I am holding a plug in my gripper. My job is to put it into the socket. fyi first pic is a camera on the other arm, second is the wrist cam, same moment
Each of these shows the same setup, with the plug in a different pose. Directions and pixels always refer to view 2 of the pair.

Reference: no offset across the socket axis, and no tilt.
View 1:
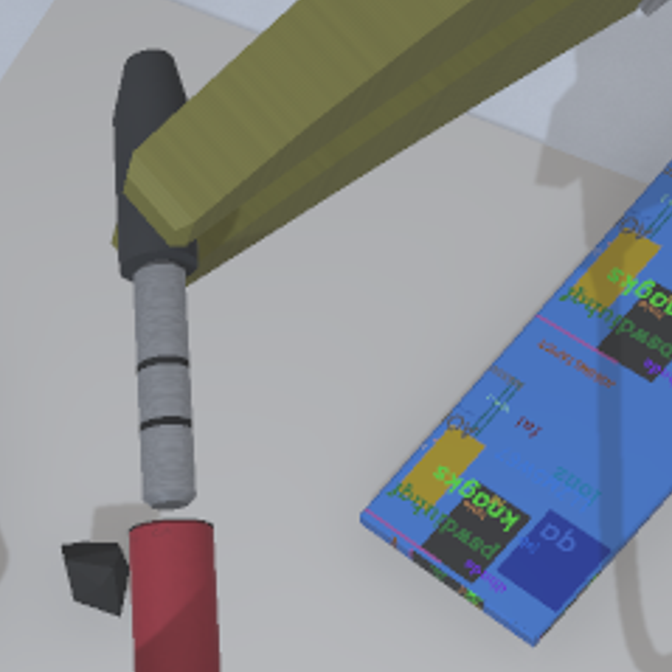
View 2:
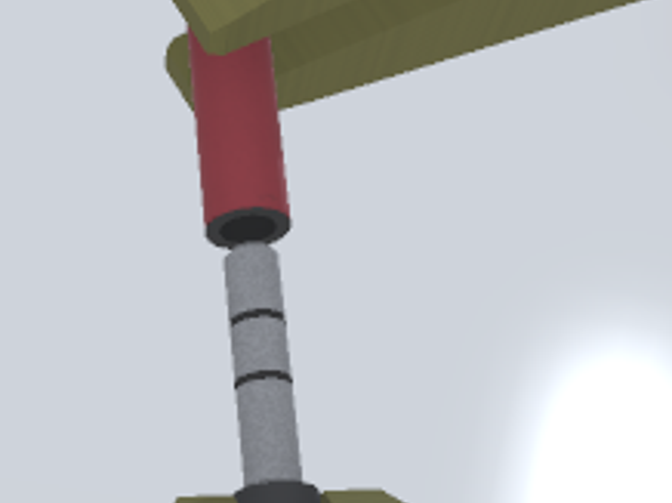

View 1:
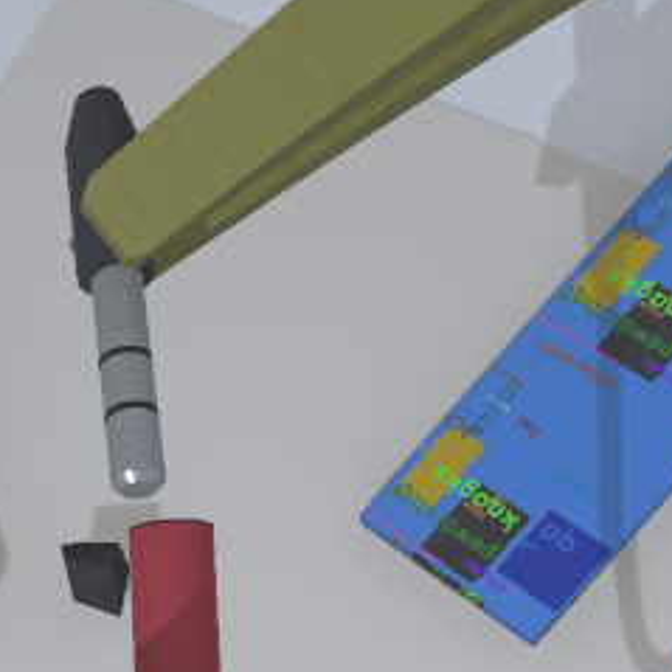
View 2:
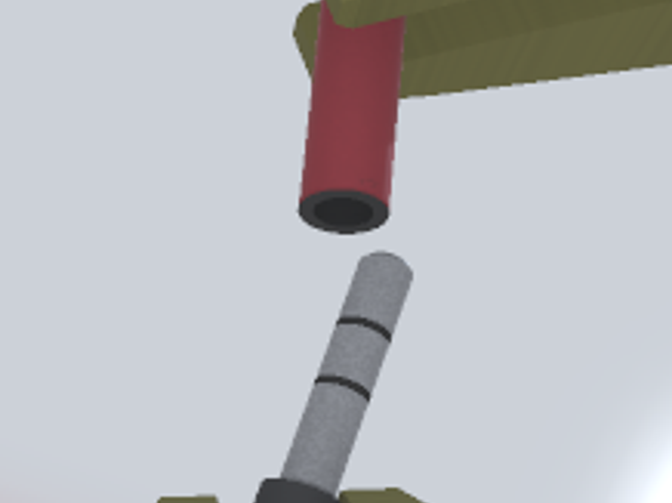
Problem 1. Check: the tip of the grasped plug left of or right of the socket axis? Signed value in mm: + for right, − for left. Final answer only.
5.5
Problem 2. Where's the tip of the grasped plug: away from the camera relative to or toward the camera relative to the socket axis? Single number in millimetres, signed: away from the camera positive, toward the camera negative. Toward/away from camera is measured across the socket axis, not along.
5.2
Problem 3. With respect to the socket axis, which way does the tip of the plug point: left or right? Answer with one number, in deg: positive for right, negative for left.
13
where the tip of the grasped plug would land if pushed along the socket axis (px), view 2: (390, 237)

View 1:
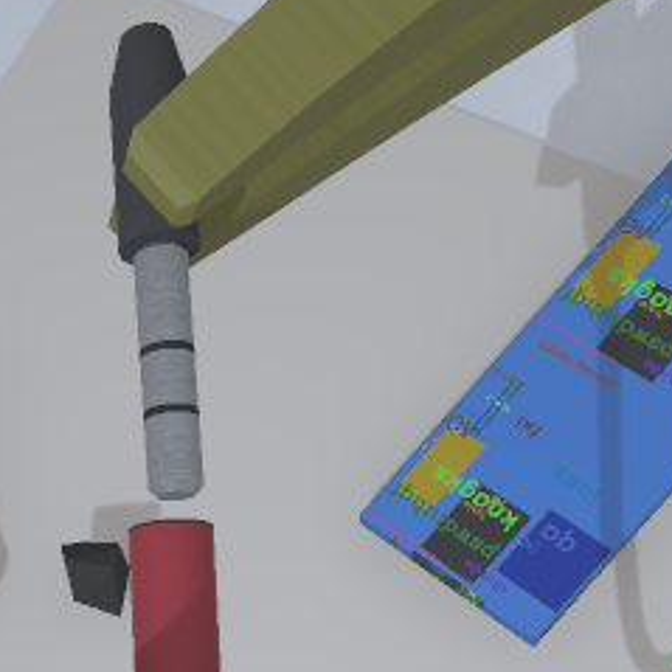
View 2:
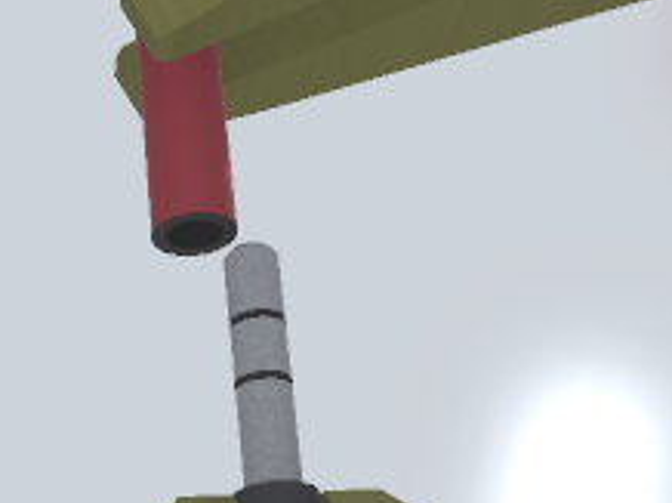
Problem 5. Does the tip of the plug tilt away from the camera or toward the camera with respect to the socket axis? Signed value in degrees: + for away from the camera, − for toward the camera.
-1
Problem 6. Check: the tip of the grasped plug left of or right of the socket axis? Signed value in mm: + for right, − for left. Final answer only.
6.2
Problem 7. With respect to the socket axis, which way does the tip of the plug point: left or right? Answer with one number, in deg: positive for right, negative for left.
0
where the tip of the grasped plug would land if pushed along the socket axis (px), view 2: (248, 233)

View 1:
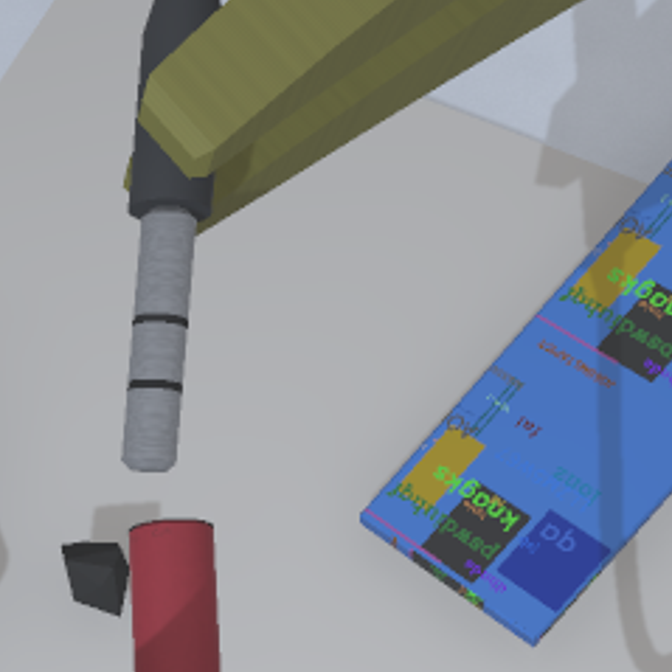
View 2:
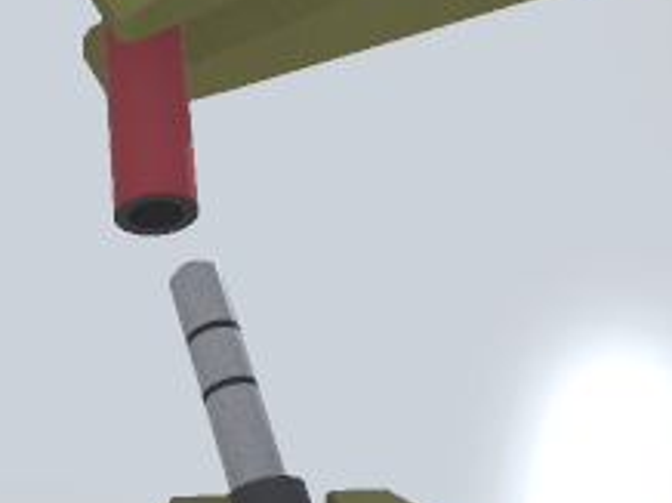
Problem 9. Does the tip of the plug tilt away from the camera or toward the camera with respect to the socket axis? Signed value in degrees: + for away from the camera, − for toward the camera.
5
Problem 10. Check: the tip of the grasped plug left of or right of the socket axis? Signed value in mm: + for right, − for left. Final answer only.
3.8
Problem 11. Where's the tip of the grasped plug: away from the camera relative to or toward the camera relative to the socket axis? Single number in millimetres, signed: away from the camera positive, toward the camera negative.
3.4
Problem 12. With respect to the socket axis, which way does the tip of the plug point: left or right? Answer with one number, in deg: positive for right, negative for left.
-10
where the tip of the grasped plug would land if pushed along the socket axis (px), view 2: (189, 225)

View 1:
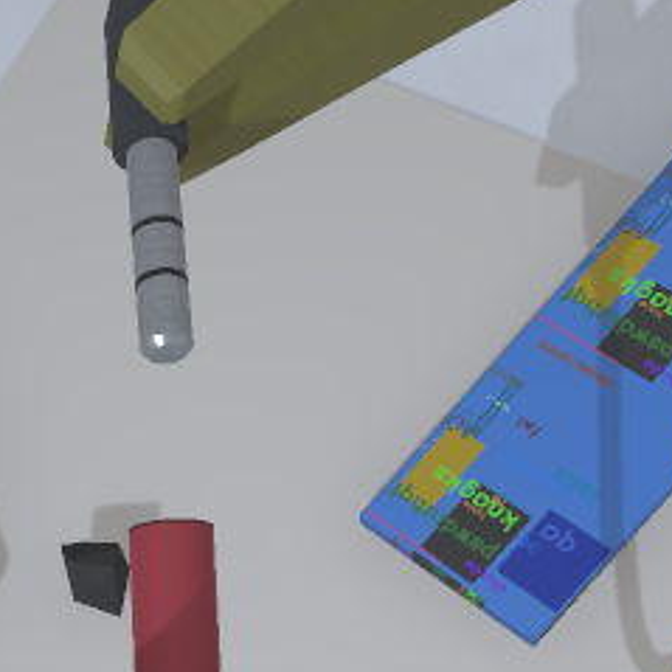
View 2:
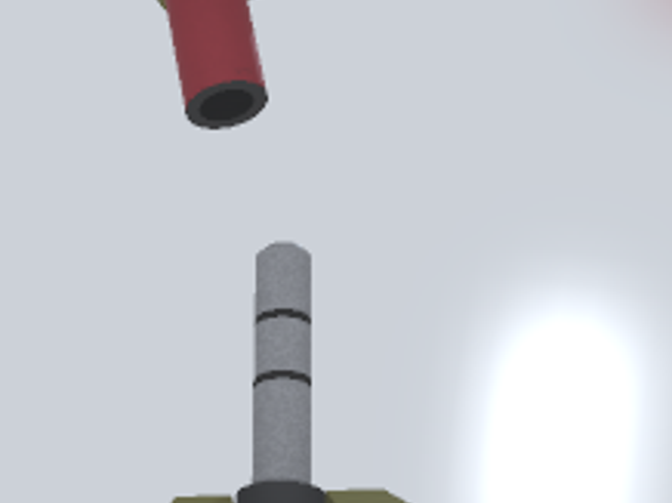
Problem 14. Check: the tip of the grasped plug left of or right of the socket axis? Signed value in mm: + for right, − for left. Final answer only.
3.1
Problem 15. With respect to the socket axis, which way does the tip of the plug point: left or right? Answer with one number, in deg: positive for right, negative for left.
10
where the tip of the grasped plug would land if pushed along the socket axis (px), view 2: (252, 102)

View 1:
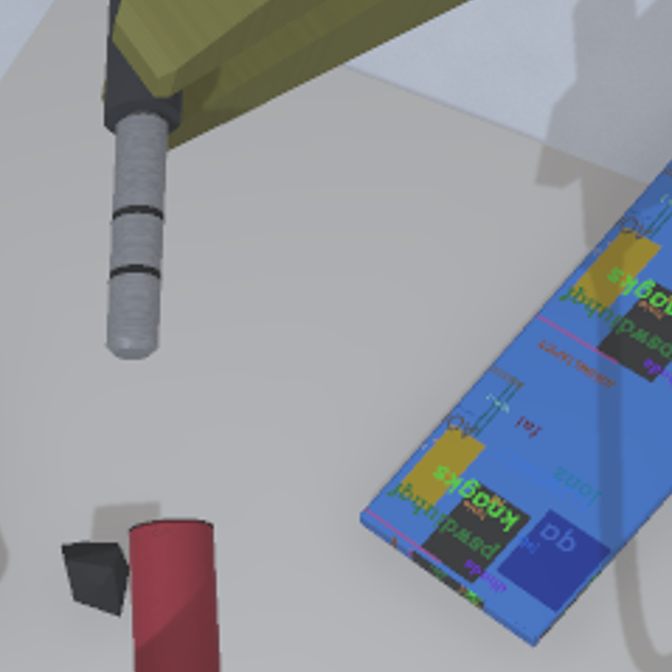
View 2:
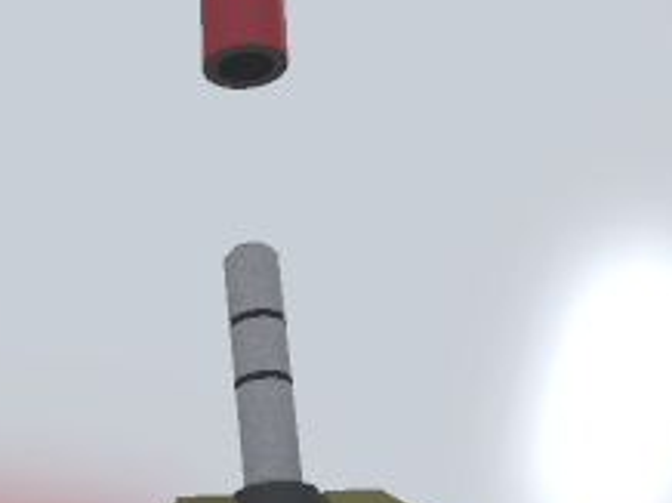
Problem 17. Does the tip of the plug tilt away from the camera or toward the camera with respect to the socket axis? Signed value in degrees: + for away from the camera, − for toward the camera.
4
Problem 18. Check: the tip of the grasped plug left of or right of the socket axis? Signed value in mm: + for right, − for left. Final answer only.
-0.4
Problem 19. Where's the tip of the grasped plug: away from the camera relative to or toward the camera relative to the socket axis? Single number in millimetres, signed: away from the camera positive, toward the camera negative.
3.7
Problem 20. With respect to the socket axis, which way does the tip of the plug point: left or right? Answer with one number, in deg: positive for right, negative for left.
-3
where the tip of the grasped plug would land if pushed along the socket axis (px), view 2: (242, 83)
